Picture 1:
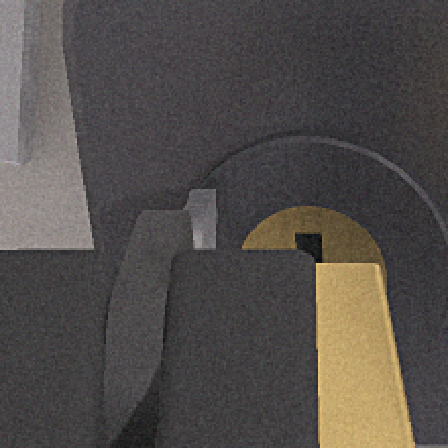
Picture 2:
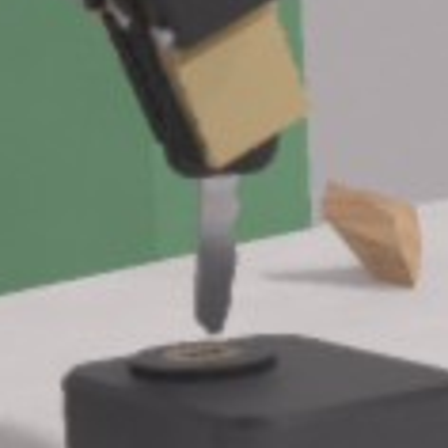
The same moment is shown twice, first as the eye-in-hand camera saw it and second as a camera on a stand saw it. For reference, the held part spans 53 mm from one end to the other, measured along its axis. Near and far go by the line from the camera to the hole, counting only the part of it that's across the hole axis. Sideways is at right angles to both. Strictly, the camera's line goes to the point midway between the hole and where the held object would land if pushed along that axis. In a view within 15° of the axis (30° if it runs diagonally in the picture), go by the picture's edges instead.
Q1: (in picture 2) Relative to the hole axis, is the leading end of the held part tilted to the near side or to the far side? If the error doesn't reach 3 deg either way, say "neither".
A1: far side

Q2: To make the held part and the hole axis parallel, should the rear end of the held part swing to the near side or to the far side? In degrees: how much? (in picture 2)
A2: far side, 8.6 deg

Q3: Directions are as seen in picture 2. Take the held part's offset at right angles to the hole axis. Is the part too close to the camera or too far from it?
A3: Too far

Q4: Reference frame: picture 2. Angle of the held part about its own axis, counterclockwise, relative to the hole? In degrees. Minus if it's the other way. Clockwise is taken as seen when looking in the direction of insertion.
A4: -4.3

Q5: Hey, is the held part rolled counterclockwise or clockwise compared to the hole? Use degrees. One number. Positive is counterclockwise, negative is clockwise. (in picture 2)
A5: -4.3

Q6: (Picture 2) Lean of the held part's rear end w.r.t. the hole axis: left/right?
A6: right

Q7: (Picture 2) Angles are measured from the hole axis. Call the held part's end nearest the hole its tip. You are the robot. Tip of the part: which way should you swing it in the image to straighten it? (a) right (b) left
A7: a
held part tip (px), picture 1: [206, 202]
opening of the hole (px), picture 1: [311, 276]
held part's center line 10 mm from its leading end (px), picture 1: [198, 239]
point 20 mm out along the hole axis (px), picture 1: [271, 373]
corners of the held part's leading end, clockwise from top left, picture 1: [195, 189], [215, 189], [216, 214], [196, 214]
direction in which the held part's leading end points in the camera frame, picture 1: [0.00, -0.39, 0.92]
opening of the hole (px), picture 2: [202, 353]
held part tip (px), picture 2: [213, 333]
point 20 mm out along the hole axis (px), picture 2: [196, 245]
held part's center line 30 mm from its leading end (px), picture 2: [220, 178]
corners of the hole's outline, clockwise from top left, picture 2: [178, 356], [219, 349], [226, 351], [184, 358]
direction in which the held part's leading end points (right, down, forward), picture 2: [-0.08, 0.94, 0.32]
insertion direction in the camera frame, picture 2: [0.03, 0.98, 0.19]
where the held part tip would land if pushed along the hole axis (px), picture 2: [214, 341]
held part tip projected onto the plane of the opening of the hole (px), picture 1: [210, 196]

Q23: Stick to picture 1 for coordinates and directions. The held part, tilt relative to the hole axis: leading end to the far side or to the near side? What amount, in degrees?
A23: far side, 5.5 deg

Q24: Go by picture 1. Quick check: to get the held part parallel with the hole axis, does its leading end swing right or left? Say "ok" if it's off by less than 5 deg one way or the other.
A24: right

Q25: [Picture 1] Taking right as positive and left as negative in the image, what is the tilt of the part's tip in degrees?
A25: -8.4°

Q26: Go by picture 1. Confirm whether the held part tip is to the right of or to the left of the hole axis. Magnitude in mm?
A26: left, 11.8 mm
